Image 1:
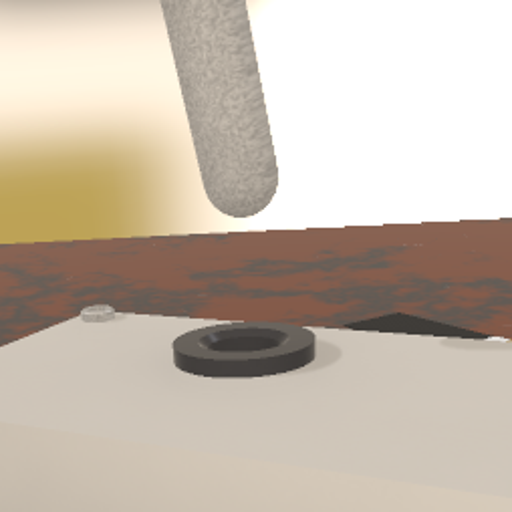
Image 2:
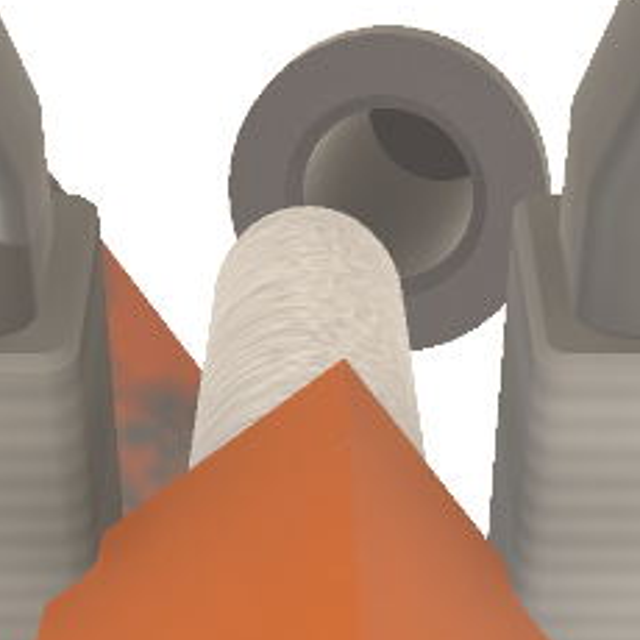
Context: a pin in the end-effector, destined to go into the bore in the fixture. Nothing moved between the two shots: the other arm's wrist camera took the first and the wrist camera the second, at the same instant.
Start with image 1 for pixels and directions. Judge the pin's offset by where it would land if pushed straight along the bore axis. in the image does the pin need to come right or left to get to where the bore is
left
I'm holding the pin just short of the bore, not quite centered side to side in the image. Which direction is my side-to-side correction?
Leftward.
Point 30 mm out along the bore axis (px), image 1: (234, 147)
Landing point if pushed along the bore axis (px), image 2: (359, 198)
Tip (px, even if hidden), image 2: (307, 276)
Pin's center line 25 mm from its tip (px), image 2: (307, 407)
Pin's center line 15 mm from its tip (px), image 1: (227, 116)
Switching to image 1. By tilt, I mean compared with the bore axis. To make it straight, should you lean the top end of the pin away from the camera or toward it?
away
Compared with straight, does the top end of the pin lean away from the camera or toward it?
toward
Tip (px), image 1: (248, 215)
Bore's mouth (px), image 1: (243, 339)
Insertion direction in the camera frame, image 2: [0.20, -0.45, 0.87]
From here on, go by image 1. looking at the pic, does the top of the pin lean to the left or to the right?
left
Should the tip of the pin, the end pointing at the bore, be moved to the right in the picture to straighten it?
No
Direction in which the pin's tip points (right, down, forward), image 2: [0.00, -0.45, 0.89]
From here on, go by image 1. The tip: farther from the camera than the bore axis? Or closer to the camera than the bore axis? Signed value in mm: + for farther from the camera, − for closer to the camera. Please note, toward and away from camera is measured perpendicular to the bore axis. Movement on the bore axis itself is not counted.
0.8
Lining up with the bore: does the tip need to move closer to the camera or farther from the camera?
Closer
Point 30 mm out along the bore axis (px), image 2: (305, 327)
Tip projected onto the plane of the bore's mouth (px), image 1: (253, 337)
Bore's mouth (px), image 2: (384, 199)
